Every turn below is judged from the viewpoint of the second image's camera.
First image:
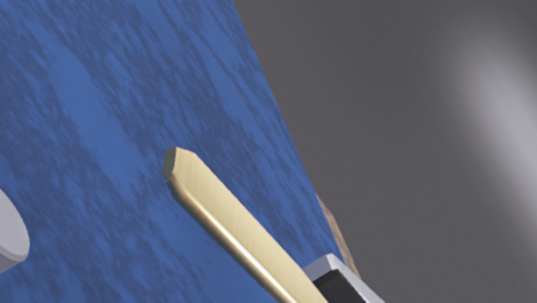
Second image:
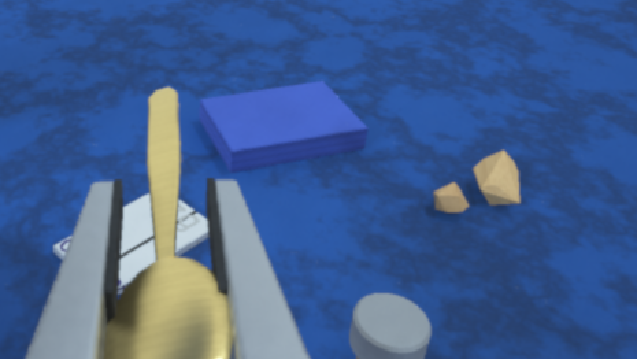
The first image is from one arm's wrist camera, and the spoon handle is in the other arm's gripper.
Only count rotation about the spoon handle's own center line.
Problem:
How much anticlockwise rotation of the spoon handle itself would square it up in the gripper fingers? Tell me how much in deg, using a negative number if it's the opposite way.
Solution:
-18

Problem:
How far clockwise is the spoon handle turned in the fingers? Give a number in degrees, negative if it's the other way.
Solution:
-18

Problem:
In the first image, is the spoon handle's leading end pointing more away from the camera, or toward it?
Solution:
Toward
